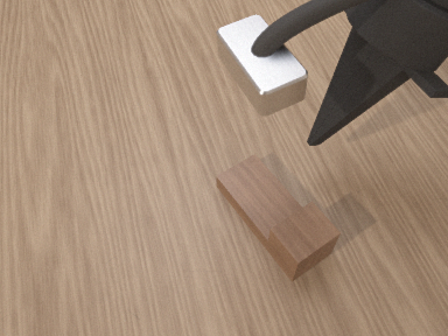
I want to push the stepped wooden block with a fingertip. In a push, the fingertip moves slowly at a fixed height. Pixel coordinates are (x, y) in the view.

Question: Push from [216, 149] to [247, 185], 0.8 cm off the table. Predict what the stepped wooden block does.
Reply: It slides along with almost no turn.
